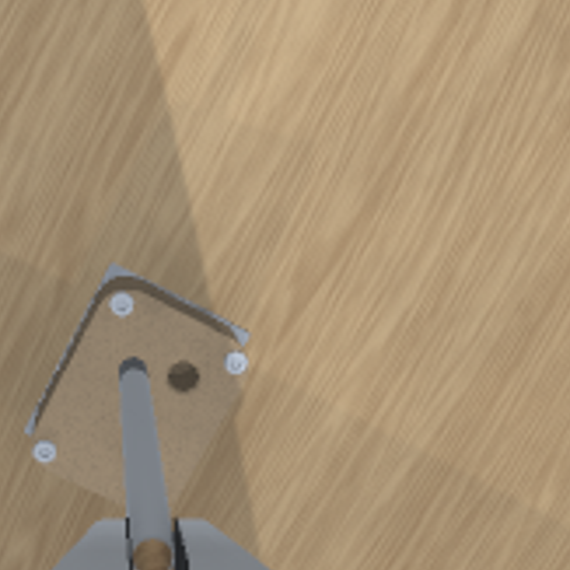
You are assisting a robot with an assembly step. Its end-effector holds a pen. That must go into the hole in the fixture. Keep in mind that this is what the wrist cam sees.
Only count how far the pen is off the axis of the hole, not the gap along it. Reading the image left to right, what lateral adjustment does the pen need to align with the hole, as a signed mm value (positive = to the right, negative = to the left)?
+13.7 mm
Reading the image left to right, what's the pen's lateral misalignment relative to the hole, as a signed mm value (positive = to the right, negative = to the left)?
-13.7 mm
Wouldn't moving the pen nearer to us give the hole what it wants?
No
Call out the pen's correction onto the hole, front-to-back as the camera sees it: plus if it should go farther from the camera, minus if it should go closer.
+7.8 mm
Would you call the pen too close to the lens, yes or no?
Yes
